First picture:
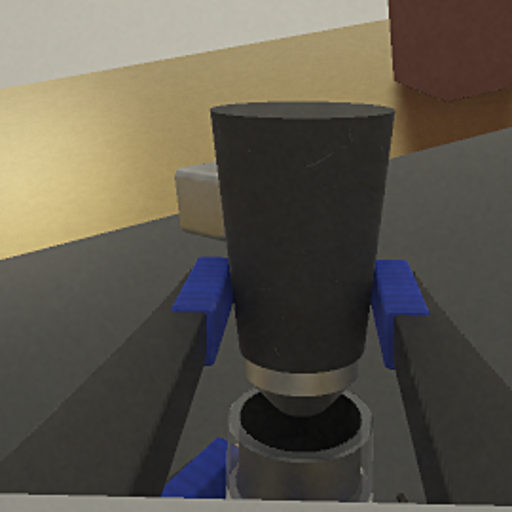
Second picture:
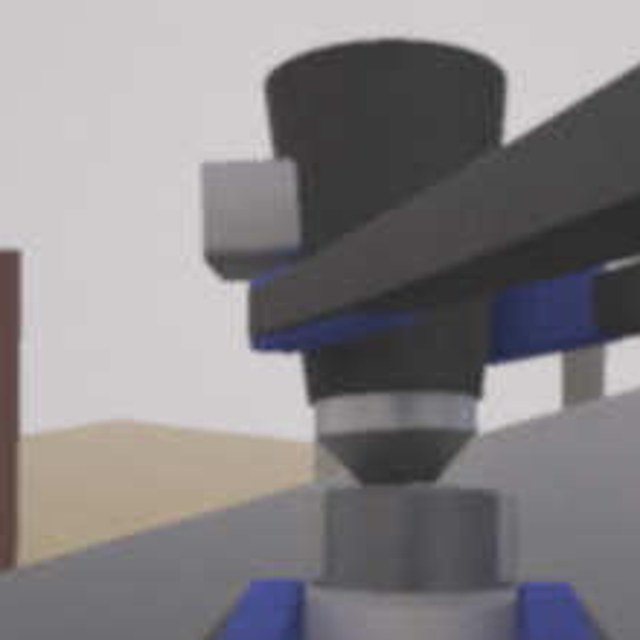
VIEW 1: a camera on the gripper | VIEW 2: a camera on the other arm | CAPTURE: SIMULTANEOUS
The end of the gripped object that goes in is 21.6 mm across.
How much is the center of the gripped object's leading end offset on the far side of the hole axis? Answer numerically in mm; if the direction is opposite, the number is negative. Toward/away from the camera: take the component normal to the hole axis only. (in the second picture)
+3
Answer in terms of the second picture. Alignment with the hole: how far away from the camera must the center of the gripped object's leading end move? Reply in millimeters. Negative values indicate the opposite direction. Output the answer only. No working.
-3
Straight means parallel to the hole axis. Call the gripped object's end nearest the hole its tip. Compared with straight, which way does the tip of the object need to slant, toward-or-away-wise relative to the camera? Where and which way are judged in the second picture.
Away from the camera
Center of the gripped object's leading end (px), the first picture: [301, 403]
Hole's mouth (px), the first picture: [300, 415]
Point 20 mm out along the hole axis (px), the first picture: [302, 307]
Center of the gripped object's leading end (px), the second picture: [398, 484]
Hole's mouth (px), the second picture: [411, 488]
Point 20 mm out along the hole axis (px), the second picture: [413, 332]
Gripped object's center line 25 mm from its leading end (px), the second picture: [392, 296]
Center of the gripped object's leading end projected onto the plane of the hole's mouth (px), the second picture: [398, 487]
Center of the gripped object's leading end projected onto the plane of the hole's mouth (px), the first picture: [301, 405]
